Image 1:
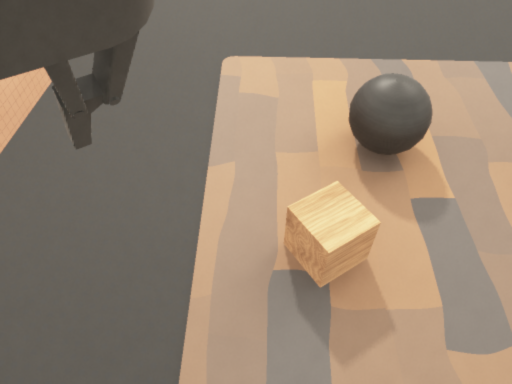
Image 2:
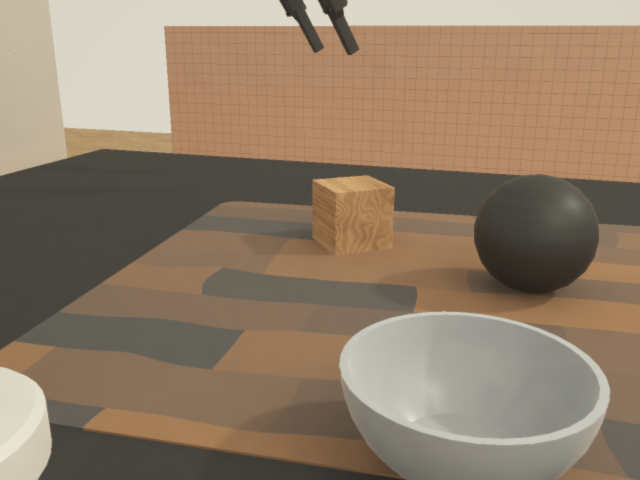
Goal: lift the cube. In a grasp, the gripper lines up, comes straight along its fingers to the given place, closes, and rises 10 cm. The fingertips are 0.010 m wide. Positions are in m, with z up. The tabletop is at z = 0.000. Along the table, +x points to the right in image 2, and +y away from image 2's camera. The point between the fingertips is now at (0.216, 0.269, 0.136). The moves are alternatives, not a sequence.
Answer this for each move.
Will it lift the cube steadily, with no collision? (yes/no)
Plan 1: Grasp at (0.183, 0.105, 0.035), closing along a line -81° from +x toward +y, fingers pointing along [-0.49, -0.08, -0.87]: no
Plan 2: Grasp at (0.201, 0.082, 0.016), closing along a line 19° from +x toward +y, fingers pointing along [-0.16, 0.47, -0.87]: no
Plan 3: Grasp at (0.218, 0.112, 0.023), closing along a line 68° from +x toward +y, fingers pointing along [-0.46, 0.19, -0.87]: no
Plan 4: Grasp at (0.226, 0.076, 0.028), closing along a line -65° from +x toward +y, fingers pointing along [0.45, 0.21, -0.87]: yes
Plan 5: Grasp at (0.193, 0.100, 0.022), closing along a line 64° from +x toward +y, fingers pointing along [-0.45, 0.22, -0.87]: no
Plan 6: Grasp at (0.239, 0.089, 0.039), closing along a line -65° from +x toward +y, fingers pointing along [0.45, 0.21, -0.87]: yes
